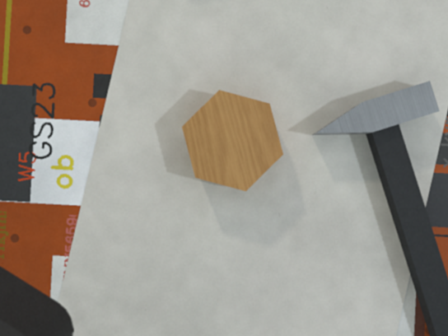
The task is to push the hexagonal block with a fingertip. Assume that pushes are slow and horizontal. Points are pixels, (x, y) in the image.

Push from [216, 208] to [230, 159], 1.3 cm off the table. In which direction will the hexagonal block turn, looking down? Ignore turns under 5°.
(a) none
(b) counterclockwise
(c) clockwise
a
